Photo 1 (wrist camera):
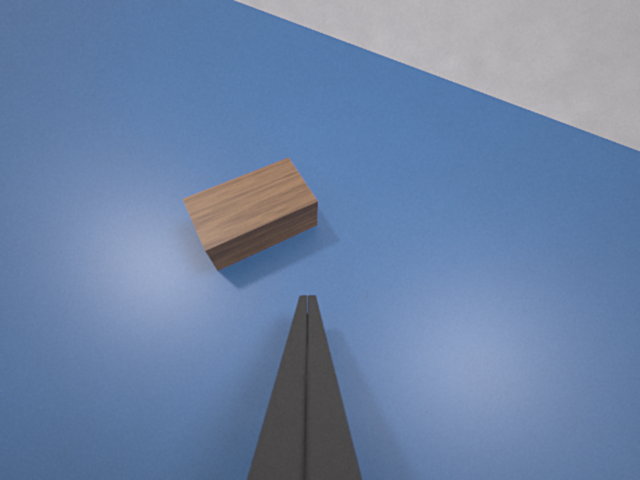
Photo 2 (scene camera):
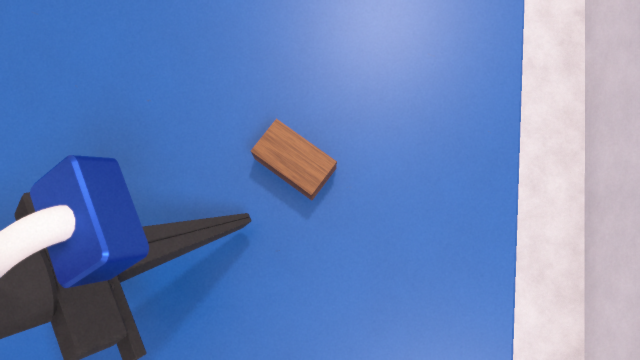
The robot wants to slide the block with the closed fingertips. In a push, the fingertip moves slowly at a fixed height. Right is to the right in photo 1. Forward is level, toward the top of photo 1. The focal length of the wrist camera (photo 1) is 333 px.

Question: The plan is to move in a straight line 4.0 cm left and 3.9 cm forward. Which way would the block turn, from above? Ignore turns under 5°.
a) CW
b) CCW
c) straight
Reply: a
